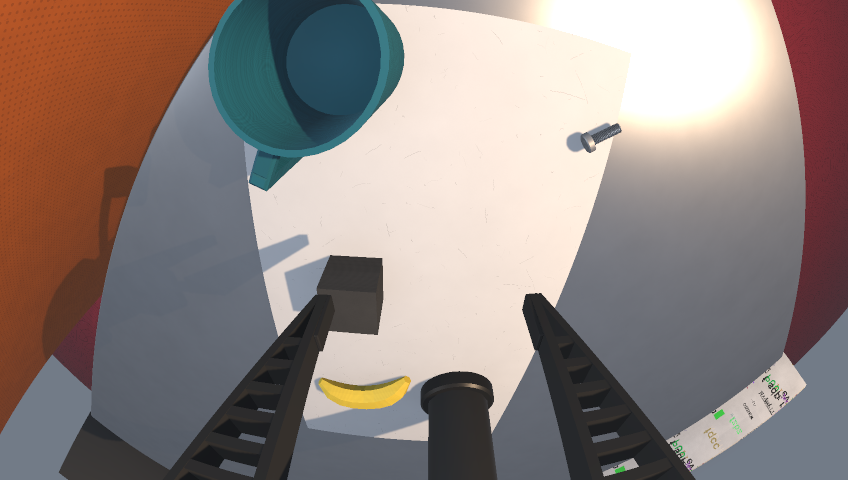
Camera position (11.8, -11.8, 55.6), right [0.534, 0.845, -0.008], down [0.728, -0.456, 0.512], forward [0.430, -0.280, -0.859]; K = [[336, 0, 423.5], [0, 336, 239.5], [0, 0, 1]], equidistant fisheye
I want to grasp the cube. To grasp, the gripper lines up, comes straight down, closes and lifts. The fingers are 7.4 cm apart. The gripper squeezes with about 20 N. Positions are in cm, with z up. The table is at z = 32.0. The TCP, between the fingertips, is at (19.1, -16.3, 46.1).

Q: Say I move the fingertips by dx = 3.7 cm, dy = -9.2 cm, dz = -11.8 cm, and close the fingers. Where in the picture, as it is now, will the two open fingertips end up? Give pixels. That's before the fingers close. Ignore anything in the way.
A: (313, 279) and (401, 280)

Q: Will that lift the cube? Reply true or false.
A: true

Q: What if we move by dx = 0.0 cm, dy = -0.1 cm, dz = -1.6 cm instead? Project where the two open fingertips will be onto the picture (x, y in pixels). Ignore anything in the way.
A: (339, 279) and (512, 278)

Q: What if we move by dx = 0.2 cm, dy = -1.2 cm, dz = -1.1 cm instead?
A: (321, 299) and (493, 299)
